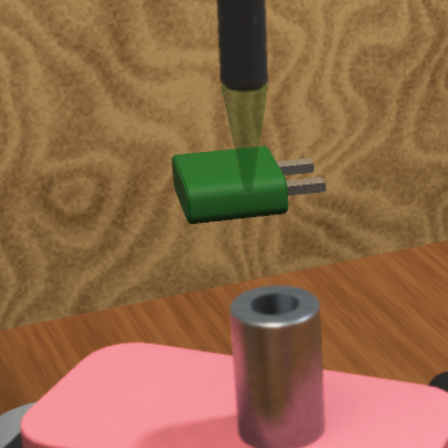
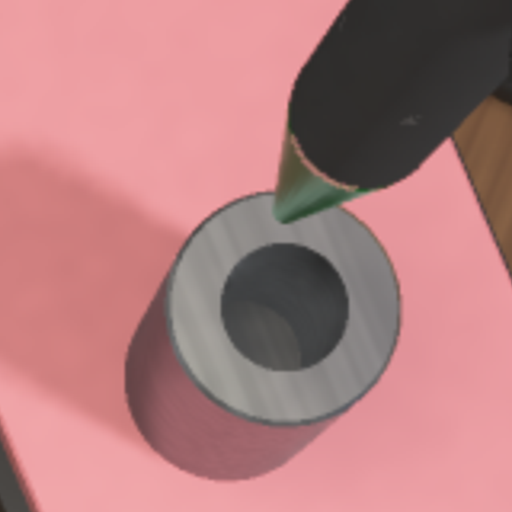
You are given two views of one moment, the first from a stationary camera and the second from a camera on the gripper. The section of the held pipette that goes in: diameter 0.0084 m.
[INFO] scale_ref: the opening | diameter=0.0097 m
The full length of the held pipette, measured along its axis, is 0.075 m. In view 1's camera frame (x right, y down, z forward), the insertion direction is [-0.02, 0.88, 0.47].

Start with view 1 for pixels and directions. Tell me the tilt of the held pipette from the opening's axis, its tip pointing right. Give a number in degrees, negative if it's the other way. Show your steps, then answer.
Tip at (248, 190)
30 mm back along its center line: (242, 32)
If it were straight, that would be at (238, 34)
The difference has a component of 3.9 px right
At about 5.65 px/mm, that's 3.9 / 5.65 = 0.7 mm
Its tail end leans asin(0.7 / 30) = 1° that way, so its tip points left
=> -1
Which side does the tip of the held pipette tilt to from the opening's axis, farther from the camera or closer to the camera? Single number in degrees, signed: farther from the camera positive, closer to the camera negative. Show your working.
If it were straight, the held pipette would be seen about 68° from end-on
It's seen about 70° from end-on
Its tail end leans 70 - 68 = 2° farther from the camera, so its tip points closer to the camera
=> -2
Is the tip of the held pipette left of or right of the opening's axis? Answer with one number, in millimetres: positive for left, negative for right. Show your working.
Tip at (248, 190), opening at (274, 304)
Gap along the axis ≈ 25.5 mm
Pushed straight in, it lands at (256, 310)
Its miss has a component of 19.1 px left
Scale that way ≈ 5.14 px/mm
Offset = 19.1 / 5.14 = 3.7 mm
=> 3.7
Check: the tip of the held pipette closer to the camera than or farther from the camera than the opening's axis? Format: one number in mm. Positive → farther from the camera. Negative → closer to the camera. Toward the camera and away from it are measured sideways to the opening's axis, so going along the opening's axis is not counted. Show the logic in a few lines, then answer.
View 1: tip at (248, 190), opening at (274, 304)
View 2: tip at (284, 211), opening at (284, 307)
Let g be the gap along the axis, d the offset away from view 1's camera, and s the offset to the right in view 1
s ≈ -3.7 mm
In view 1 it looks 21.7 mm out along the axis: 0.9 g + 0.44 d = 21.7
In view 2 it looks 4.6 mm out along the axis: 0.27 g + 0.96 d - 0.06 s = 4.6
Solving: g = 25.4 mm, d = -2.6 mm
=> -2.6
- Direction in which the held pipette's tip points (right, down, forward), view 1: [-0.03, 0.90, 0.44]
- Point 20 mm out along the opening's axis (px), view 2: (337, 242)
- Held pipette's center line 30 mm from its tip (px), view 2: (407, 59)
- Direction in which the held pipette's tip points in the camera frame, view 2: [-0.10, 0.04, 0.99]
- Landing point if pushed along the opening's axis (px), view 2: (225, 297)
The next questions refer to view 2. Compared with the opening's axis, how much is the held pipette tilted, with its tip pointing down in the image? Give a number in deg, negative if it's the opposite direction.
0
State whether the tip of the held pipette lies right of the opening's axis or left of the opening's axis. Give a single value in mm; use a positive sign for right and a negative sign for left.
-4.5
